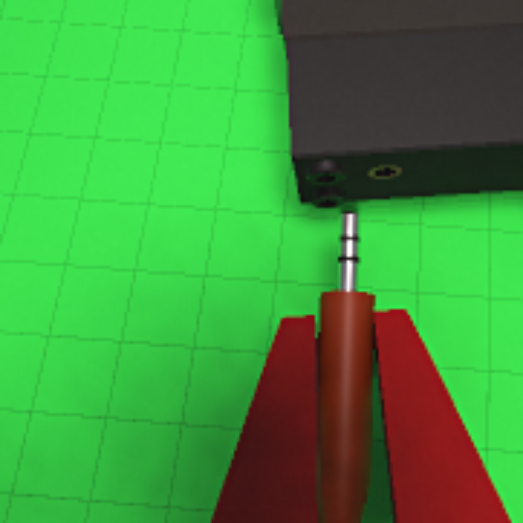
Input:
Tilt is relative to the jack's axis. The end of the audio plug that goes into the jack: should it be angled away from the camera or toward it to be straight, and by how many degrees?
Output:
Away from the camera, 5°
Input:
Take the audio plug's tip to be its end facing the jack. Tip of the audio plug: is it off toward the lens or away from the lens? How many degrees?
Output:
Toward the lens, 5°
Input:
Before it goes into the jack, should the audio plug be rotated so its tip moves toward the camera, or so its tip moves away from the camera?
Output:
It should be rotated so its tip moves away from the camera.
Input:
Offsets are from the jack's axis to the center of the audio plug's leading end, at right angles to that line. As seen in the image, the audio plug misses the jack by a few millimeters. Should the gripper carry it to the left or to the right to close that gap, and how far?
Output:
To the right, 6.6 mm
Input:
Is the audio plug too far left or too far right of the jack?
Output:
left
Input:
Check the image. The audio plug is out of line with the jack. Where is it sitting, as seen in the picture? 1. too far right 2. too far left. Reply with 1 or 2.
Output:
2
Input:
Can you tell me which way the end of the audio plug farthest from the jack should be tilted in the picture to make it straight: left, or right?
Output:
Right
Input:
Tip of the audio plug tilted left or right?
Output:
Right
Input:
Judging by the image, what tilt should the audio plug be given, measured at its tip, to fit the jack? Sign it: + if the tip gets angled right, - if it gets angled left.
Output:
-6°
